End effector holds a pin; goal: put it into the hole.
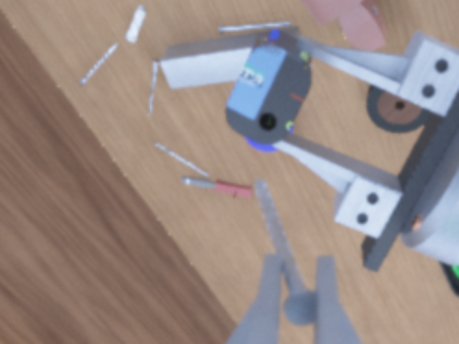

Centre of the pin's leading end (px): (257, 179)
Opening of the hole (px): (267, 121)
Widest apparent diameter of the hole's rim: 19 px
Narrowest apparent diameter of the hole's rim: 18 px
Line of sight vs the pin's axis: 22°
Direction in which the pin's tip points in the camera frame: [-0.17, -0.50, 0.85]
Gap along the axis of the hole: 53.7 mm
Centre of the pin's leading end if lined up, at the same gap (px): (253, 189)
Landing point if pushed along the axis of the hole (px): (271, 113)
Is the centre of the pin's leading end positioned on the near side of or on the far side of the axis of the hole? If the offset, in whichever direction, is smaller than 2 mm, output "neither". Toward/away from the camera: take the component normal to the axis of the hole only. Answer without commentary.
Near side
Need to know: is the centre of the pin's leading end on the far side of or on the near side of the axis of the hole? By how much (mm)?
2.8 mm to the near side
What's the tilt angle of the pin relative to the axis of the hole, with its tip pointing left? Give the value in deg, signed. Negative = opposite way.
11
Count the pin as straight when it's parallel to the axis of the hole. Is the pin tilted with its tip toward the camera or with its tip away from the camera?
It's tilted 3° with its tip away from the camera.
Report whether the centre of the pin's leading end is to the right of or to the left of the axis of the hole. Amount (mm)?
0.6 mm right
